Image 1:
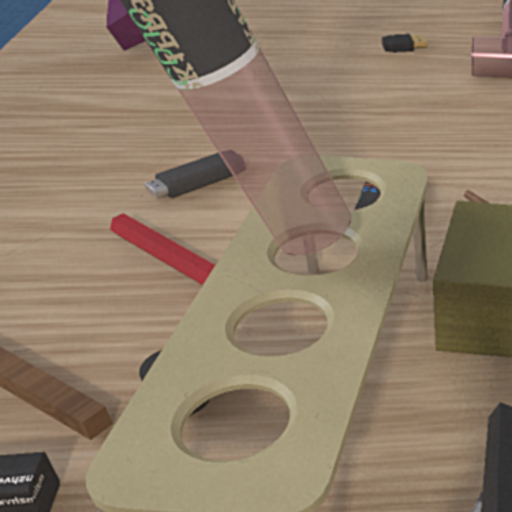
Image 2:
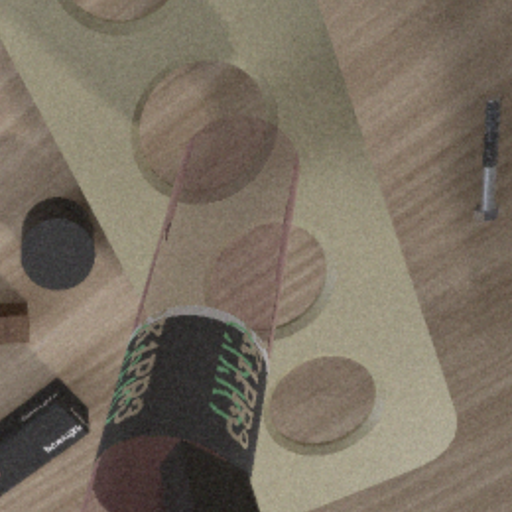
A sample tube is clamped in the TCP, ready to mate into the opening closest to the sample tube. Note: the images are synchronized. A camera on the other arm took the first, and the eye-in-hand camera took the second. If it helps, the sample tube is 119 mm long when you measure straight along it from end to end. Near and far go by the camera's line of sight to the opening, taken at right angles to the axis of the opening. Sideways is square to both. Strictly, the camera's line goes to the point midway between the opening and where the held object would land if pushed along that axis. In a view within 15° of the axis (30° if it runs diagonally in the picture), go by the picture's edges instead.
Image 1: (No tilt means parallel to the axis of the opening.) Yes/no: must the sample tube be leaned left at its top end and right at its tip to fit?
no
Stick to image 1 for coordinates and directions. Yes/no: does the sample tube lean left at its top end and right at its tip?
yes
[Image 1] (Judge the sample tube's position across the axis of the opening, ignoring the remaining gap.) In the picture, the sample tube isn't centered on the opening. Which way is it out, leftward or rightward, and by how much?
Rightward, 1.2 mm
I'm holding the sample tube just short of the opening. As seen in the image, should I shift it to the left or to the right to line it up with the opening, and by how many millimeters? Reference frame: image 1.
To the left, 1.2 mm
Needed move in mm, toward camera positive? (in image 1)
-7.7 mm
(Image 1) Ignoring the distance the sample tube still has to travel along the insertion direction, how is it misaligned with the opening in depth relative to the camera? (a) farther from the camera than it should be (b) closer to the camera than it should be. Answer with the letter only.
b
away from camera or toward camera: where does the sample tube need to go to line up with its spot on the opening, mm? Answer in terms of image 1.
away from camera, 7.7 mm
